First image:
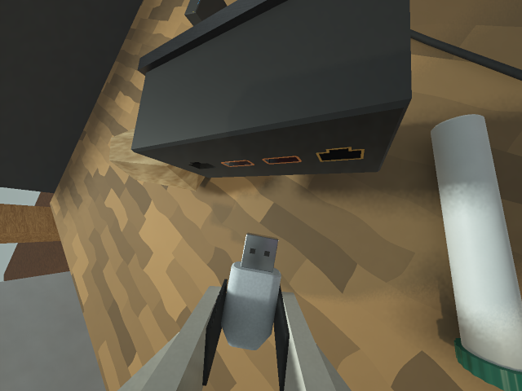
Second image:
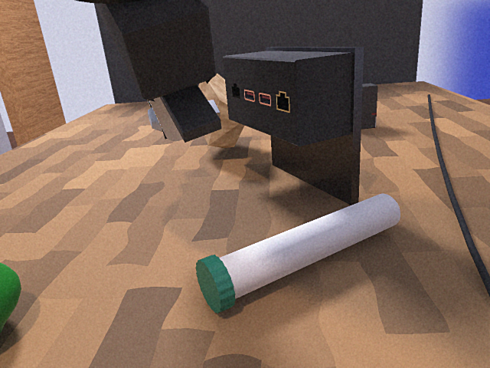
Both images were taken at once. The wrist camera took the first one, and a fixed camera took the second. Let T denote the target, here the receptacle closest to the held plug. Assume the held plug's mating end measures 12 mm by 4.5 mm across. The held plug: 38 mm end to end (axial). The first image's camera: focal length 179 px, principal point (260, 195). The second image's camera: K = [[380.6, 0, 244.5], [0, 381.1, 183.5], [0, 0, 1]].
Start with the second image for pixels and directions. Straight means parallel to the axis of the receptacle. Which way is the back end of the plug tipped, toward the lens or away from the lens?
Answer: Away from the lens

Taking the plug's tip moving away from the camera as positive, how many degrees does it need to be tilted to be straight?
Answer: 6°

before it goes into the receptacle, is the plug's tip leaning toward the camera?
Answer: yes

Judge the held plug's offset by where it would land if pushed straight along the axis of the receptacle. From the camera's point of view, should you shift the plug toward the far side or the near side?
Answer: The near side

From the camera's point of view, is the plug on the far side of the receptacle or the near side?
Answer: The far side

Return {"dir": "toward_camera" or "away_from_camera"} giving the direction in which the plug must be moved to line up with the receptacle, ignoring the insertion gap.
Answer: {"dir": "toward_camera"}
